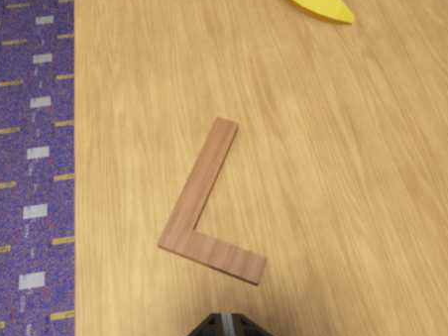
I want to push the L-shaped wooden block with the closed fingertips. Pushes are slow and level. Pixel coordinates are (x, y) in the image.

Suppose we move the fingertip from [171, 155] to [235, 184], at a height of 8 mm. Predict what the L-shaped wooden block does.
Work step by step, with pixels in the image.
In the image, it goes mostly right.
The center of mass is at [208, 204].
The push's line passes above the center of mass.
Pushing right, above the center of mass, turns it clockwise.
Answer: It slides, and turns clockwise by about 35° (seen from above).
